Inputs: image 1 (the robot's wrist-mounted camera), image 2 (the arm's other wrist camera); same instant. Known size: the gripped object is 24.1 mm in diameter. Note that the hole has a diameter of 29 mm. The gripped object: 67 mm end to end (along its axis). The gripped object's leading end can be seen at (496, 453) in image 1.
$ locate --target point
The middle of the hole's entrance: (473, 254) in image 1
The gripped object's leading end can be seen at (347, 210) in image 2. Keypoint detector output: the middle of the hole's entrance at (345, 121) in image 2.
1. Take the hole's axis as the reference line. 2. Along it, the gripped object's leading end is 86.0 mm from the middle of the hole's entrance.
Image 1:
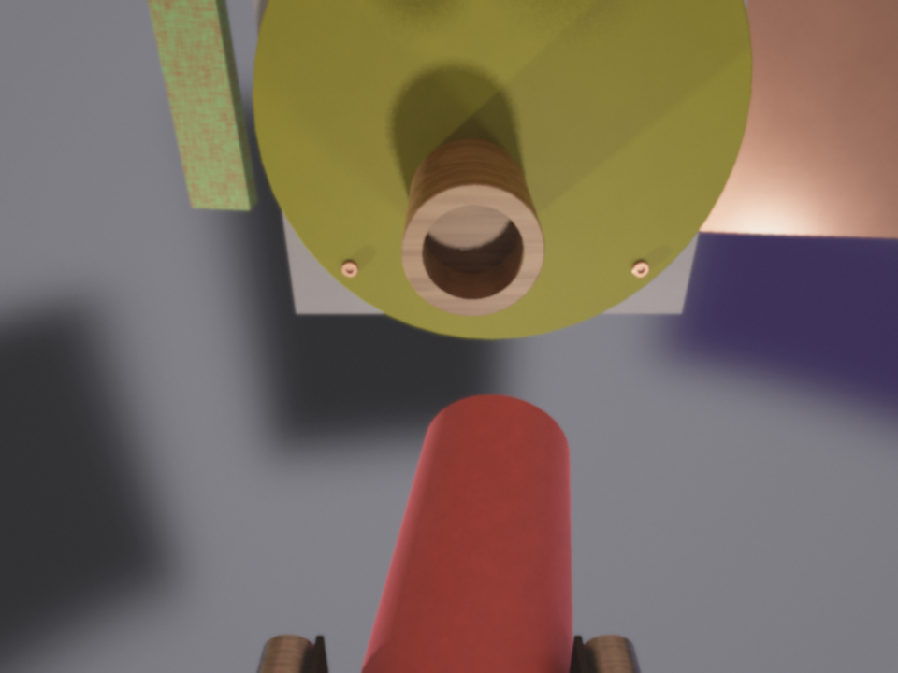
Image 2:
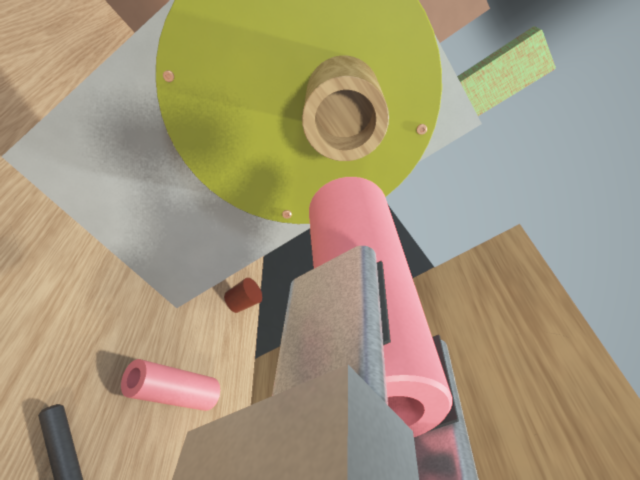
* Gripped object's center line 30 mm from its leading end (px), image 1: (476, 611)
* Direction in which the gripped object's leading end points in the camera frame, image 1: [0.15, -0.51, 0.85]
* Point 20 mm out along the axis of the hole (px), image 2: (347, 135)
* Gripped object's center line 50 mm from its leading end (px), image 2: (375, 342)
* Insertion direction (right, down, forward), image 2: [0.02, -0.54, 0.84]
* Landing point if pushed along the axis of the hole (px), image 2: (341, 121)
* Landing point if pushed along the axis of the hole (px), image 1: (476, 248)
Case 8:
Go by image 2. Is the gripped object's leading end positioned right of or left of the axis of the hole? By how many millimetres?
Left, 2.1 mm
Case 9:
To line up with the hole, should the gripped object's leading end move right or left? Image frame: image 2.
Right
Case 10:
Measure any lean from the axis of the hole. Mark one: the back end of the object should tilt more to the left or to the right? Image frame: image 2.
left
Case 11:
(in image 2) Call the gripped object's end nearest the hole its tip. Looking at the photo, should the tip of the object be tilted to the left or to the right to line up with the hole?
To the right.
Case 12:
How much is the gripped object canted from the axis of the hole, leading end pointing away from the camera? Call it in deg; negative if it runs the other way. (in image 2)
-7.3
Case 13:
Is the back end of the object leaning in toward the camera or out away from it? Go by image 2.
away
